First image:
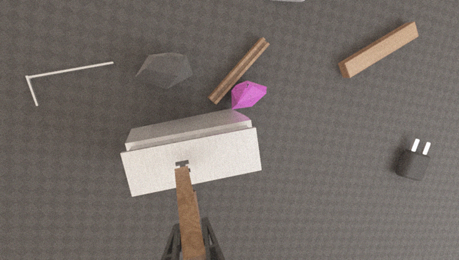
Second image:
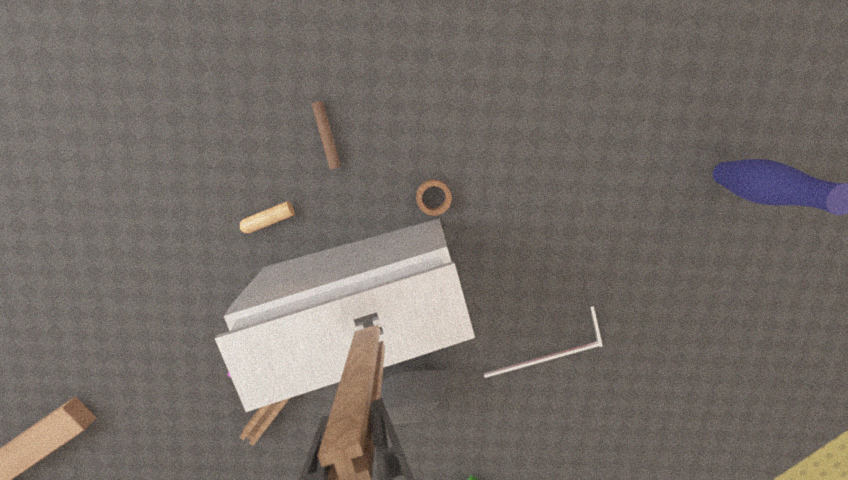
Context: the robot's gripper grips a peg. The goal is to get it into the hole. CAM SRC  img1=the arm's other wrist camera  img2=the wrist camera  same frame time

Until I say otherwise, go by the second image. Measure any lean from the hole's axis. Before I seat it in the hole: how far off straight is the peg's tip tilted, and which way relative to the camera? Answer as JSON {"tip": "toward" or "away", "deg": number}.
{"tip": "away", "deg": 5}
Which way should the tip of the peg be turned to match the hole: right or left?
Left
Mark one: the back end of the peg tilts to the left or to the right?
left
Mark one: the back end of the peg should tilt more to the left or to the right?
right
